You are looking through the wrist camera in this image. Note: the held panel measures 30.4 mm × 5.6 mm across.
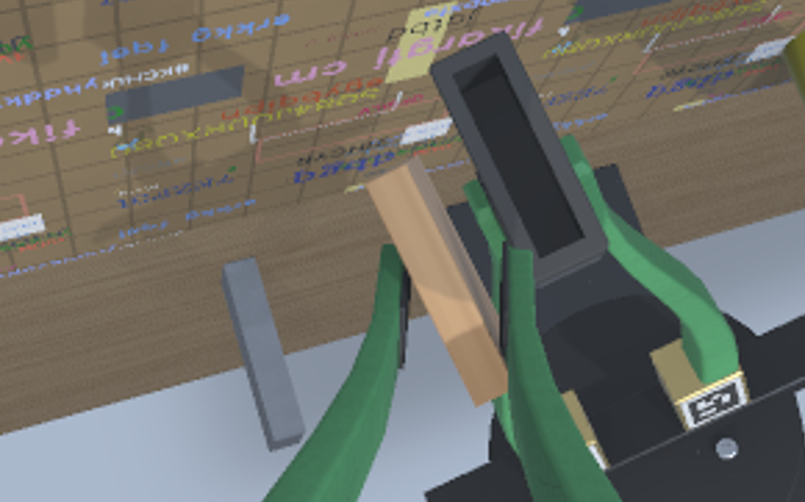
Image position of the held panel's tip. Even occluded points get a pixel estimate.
(445, 249)

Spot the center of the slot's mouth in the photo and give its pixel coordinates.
(517, 155)

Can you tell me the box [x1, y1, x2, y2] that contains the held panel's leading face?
[386, 154, 504, 343]

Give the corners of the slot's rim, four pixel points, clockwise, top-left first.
(451, 74), (496, 53), (585, 237), (539, 258)

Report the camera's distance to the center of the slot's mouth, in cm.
20.8 cm

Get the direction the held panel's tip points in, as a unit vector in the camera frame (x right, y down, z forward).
[0.01, -0.04, 1.00]

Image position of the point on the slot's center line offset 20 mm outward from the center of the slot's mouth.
(513, 138)

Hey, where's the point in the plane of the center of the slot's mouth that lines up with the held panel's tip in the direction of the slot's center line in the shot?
(446, 250)

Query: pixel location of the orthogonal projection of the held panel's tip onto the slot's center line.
(517, 153)

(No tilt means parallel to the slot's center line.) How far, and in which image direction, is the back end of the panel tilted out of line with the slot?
4° to the right

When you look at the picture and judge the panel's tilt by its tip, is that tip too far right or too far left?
The tip is too far left.

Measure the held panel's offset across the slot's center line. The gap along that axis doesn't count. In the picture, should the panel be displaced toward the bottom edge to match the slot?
No

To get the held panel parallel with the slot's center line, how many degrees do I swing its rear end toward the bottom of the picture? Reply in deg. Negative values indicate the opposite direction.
-8

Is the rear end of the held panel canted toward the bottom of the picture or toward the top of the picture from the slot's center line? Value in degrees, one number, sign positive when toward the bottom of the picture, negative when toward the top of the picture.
8

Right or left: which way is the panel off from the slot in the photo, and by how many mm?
Left, 11.3 mm

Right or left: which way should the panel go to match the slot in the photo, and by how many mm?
Right, 11.3 mm

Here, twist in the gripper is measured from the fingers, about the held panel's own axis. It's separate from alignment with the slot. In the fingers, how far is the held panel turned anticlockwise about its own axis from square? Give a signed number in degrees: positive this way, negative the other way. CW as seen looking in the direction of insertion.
29
